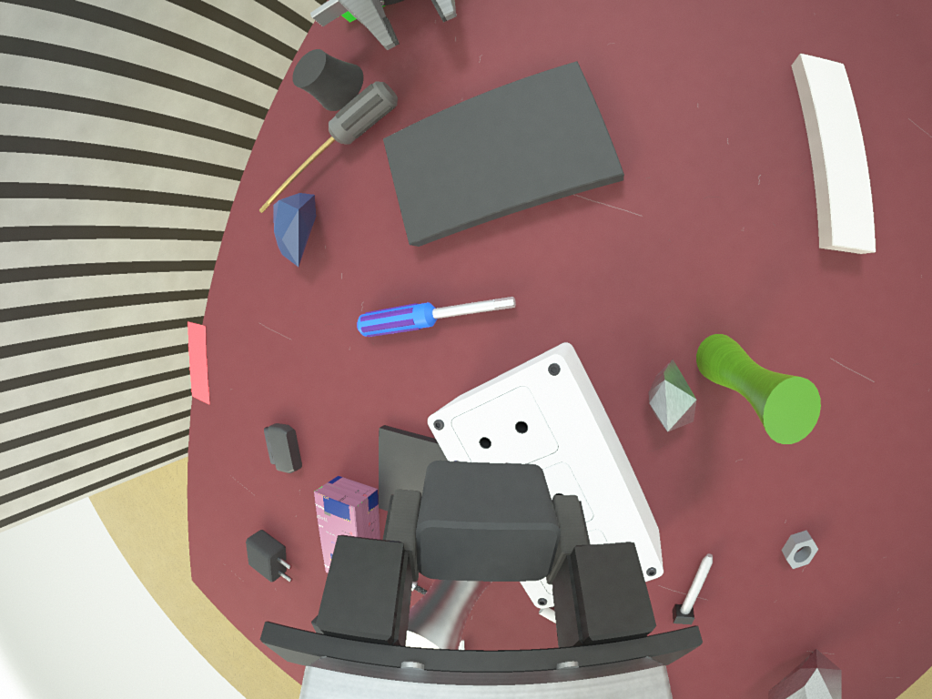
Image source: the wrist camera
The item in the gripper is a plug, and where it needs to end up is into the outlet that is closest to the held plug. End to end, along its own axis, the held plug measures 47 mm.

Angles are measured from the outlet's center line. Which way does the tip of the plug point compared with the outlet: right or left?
Left
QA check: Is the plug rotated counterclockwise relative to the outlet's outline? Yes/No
No
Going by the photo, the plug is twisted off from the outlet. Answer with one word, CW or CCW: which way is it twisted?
CW
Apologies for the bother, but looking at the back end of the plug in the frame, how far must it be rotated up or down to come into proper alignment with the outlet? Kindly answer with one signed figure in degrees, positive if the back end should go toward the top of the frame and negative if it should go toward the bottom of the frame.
+8°
